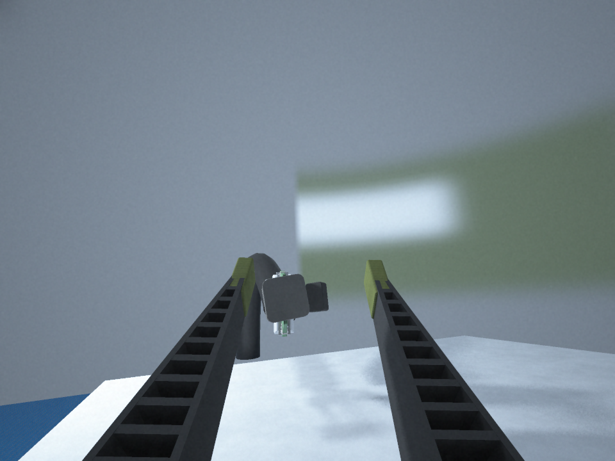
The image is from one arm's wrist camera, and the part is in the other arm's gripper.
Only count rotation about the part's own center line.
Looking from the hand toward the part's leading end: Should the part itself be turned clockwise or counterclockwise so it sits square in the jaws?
Counterclockwise
